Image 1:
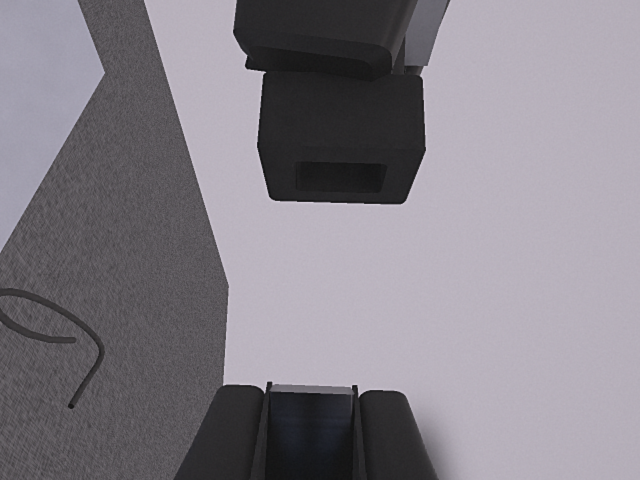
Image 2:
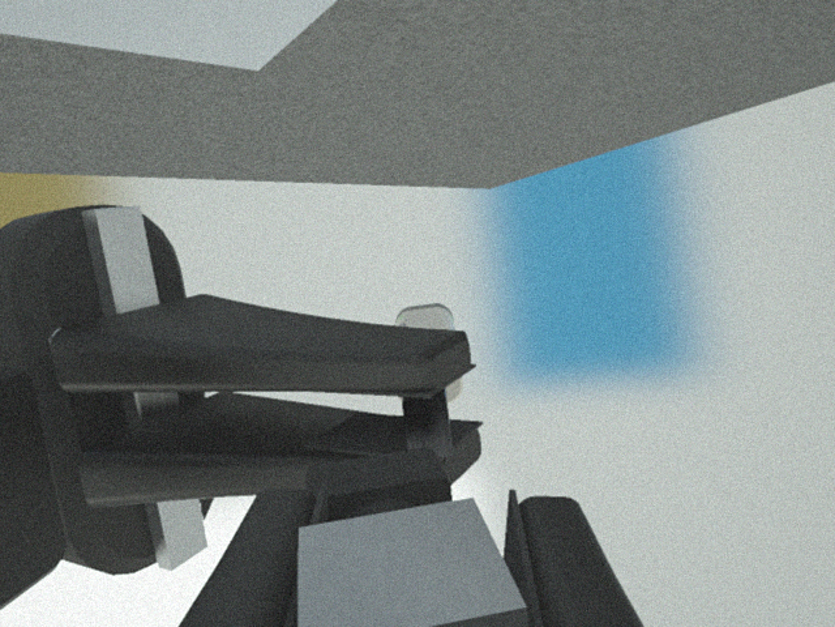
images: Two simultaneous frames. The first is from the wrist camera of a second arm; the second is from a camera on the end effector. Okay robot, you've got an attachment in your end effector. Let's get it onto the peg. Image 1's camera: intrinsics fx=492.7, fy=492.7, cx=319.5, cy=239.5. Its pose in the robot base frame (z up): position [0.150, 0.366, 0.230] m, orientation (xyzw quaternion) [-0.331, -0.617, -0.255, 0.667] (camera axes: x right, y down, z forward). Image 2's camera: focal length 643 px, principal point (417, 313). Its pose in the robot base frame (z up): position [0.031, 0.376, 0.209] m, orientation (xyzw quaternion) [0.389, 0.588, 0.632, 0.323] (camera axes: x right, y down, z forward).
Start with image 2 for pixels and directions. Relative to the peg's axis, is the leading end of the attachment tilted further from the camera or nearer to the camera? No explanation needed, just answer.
further
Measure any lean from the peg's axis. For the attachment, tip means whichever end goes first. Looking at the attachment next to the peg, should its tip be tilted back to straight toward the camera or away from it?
Its tip should be tilted back toward the camera.
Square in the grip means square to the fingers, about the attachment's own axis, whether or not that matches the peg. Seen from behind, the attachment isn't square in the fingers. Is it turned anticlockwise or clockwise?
anticlockwise
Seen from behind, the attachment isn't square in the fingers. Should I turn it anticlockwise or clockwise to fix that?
clockwise
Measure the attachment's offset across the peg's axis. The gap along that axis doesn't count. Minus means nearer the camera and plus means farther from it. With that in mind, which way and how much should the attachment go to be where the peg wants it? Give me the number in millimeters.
-4 mm
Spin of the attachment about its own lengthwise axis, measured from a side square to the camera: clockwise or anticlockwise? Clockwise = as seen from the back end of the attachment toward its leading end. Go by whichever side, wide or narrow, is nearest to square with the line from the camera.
clockwise
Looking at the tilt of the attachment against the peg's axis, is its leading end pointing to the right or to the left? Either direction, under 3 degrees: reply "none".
left
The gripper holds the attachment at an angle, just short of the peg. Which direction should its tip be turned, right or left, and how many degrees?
Right, 9 degrees
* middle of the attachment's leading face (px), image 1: (339, 178)
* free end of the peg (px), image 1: (312, 389)
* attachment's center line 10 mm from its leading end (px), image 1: (340, 109)
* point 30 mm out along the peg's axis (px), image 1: (320, 165)
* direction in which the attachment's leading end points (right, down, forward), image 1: [-0.03, 0.94, -0.33]
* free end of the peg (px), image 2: (427, 428)
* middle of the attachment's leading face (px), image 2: (379, 527)
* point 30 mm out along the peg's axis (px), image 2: (428, 519)
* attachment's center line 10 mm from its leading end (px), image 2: (388, 571)
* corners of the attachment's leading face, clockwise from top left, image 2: (304, 465), (434, 444), (449, 585), (325, 609)
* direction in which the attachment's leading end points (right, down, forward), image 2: [-0.15, -0.15, 0.98]
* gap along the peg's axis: 26 mm
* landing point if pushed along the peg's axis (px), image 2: (390, 446)
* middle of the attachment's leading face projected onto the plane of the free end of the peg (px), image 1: (331, 396)
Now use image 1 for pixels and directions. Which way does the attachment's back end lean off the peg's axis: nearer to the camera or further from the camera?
further
